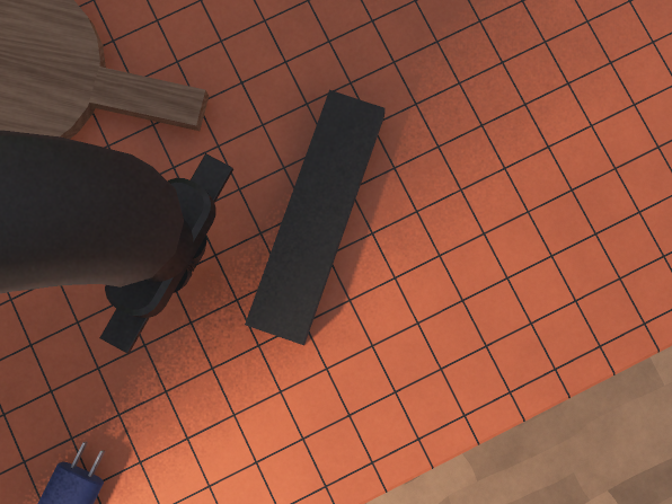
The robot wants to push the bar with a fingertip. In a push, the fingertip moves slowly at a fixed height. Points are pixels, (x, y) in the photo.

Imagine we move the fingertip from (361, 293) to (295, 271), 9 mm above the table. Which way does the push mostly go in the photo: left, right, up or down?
left

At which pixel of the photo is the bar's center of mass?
(316, 217)

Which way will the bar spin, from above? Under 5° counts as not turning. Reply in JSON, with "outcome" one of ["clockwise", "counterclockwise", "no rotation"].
{"outcome": "clockwise"}
